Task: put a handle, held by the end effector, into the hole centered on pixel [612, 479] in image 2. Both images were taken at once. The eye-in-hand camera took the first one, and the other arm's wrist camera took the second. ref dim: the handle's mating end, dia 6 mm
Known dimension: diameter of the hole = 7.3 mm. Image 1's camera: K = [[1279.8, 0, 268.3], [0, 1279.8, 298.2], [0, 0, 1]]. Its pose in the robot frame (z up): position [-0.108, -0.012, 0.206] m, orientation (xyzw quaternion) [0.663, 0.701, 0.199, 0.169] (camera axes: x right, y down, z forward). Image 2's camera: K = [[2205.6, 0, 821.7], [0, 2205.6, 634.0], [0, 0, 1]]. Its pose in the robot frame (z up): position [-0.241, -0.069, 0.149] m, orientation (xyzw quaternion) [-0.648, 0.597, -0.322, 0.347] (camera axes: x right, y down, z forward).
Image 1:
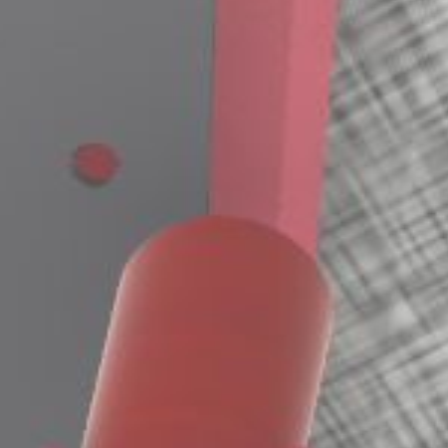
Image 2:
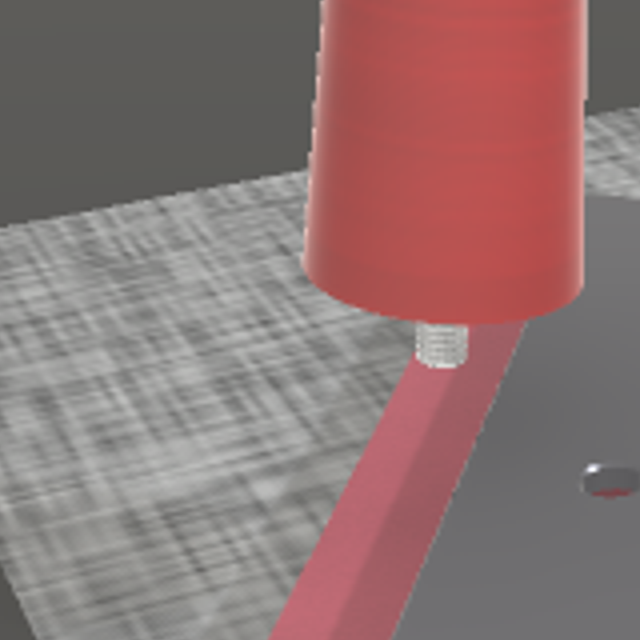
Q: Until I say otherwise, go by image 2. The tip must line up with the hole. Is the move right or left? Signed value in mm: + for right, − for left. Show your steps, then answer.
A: Tip at (441, 358), hole at (612, 479)
Gap along the axis ≈ 8.0 mm
Pushed straight in, it lands at (447, 419)
Its miss has a component of 159.7 px left
Scale that way ≈ 8.7 px/mm
Offset = 159.7 / 8.7 = 18.4 mm
So: 18.4
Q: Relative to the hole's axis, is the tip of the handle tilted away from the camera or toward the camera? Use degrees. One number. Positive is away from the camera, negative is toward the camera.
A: -2
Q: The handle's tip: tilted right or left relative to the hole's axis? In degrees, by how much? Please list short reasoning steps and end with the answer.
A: Tip at (441, 358)
30 mm back along its center line: (451, 107)
If it were straight, that would be at (416, 109)
The difference has a component of 35.3 px right
At about 9.26 px/mm, that's 35.3 / 9.26 = 3.8 mm
Its back end leans asin(3.8 / 30) = 7° that way, so its tip points left
So: 7 degrees left
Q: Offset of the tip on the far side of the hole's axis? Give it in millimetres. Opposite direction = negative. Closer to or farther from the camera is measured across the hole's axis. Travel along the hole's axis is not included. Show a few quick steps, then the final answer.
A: Image 2: tip at (441, 358), hole at (612, 479)
Image 1: tip at (234, 270), hole at (95, 166)
Let g be the gap along the axis, d the offset away from image 2's camera, and s the offset to the right in image 2
s ≈ -18.3 mm
In image 2 it looks 15.1 mm out along the axis: 0.87 g + 0.49 d + 0.02 s = 15.1
In image 1 it looks 10.8 mm out along the axis: 0.42 g + 0.83 d + 0.37 s = 10.8
Solving: g = 8.2 mm, d = 17.0 mm
So: 17.0
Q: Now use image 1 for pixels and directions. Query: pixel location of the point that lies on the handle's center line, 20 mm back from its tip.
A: (217, 345)
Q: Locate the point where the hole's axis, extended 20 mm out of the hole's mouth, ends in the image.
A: (82, 225)
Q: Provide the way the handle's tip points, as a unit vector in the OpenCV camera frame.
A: [0.09, -0.54, 0.83]
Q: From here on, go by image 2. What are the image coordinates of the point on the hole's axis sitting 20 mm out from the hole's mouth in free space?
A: (603, 318)
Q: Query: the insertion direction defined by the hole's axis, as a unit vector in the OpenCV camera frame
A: [0.00, 0.83, 0.55]
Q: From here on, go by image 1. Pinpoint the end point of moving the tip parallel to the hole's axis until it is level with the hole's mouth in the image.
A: (233, 245)
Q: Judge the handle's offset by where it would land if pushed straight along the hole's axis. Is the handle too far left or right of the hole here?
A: right
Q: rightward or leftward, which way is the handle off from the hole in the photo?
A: rightward
